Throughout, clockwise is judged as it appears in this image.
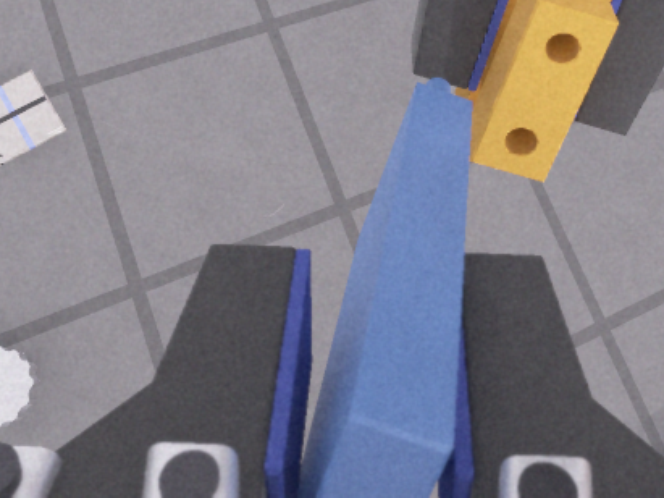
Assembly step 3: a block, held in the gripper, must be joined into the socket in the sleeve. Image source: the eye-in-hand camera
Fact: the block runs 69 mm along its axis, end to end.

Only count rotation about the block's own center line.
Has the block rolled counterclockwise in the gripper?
no
